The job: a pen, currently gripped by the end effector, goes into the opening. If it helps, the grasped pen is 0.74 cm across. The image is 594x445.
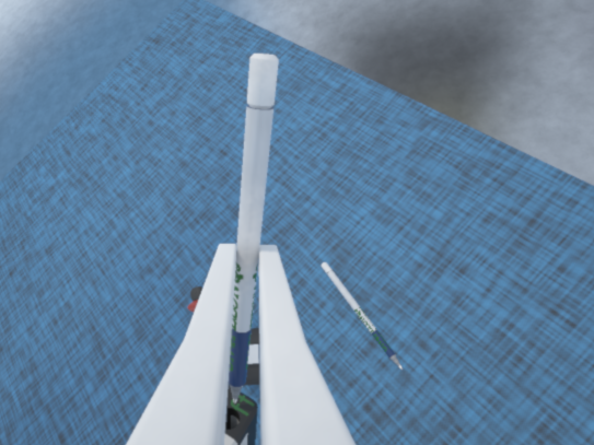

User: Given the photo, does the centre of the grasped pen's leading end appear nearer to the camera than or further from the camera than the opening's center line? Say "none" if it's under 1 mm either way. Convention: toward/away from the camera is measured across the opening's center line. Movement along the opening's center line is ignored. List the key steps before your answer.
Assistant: Leading end at [234, 402], opening at [228, 418]
Gap along the axis ≈ 1.8 mm
Pushed straight in, it lands at [234, 405]
Its miss has a component of 12.8 px further from the camera
Scale that way ≈ 2.42 px/mm
Offset = 12.8 / 2.42 = 5.3 mm
Final answer: further

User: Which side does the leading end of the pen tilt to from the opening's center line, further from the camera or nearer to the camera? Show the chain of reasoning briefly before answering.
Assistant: Leading end at [234, 402]
50 mm back along its center line: [242, 307]
If it were straight, that would be at [235, 320]
The difference has a component of 13.1 px further from the camera
At about 2.21 px/mm, that's 13.1 / 2.21 = 5.9 mm
Its rear end leans asin(5.9 / 50) = 7° that way, so its leading end points nearer to the camera
Final answer: nearer

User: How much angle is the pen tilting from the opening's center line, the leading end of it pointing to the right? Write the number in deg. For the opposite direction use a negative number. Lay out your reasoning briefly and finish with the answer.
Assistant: Leading end at [234, 402]
50 mm back along its center line: [242, 307]
If it were straight, that would be at [235, 320]
The difference has a component of 7.7 px to the right
At about 2.88 px/mm, that's 7.7 / 2.88 = 2.7 mm
Its rear end leans asin(2.7 / 50) = 3° that way, so its leading end points to the left
Final answer: -3

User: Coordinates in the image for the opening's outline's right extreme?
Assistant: [239, 418]

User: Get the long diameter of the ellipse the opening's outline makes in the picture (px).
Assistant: 22

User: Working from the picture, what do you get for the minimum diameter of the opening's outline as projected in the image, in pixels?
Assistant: 22

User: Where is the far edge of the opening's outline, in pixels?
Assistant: [228, 407]

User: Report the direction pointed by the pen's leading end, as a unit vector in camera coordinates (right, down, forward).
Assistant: [-0.08, 0.90, 0.43]

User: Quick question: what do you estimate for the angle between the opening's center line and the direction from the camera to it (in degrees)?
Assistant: 28
